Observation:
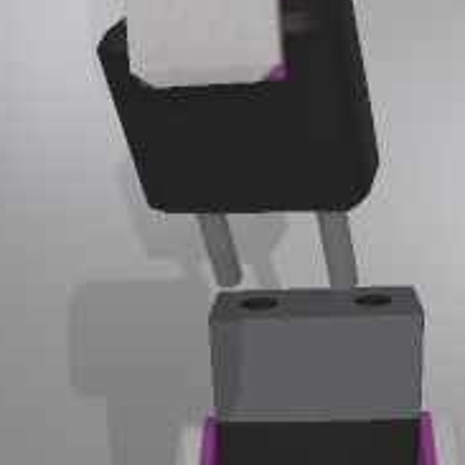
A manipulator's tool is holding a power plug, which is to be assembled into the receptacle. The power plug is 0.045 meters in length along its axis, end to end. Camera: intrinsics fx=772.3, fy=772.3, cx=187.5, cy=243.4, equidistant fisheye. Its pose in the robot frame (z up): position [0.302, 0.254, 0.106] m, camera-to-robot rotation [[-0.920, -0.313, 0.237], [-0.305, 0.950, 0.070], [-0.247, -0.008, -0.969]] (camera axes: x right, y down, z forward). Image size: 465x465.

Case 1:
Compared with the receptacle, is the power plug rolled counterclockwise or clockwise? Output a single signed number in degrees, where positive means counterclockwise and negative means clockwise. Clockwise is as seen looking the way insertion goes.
-17
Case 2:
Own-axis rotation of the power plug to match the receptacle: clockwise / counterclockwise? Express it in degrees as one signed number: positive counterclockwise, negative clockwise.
17
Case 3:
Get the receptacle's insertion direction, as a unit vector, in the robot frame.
[-0.31, 0.92, -0.25]
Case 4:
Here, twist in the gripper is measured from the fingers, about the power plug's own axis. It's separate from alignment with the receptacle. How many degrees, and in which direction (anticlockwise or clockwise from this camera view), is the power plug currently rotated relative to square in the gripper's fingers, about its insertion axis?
14°, clockwise
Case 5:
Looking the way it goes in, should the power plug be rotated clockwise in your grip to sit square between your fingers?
No
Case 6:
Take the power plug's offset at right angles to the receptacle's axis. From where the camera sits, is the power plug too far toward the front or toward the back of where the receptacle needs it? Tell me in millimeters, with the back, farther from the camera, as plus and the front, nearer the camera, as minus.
-5.8 mm
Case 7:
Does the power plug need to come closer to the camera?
No.
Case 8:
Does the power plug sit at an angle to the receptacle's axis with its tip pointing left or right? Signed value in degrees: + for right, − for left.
8
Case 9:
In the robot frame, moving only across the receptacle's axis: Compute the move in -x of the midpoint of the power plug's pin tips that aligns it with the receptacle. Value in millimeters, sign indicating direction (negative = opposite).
3.3
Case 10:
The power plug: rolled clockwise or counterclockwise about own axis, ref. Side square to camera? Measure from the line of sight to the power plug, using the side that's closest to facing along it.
Clockwise
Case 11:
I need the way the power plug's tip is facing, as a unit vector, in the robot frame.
[-0.36, 0.73, -0.58]
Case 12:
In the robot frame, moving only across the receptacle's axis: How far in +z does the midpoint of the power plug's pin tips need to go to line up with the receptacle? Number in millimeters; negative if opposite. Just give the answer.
-6.0
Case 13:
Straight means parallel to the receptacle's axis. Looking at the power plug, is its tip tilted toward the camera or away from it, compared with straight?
away
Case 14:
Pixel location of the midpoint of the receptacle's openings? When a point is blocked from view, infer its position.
x=315, y=302
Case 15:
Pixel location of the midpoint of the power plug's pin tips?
x=286, y=283
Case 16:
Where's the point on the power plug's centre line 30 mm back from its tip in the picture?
x=244, y=110
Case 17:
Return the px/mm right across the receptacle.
6.0
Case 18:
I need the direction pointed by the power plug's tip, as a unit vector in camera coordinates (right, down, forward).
[0.26, 0.81, 0.53]
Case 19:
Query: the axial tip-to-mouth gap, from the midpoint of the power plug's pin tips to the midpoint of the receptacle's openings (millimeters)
5.2 mm
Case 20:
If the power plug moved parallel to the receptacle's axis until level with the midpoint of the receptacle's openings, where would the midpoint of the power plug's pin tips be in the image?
x=287, y=314
